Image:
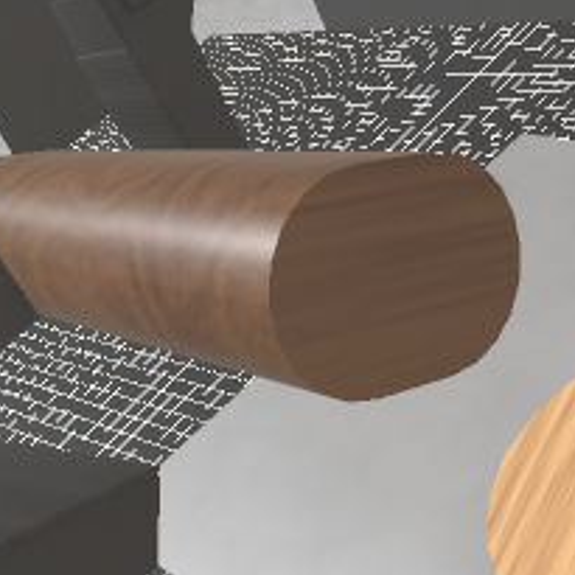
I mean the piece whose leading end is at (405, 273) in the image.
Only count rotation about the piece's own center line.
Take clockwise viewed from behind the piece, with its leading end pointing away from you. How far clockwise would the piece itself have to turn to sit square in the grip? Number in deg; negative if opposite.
27
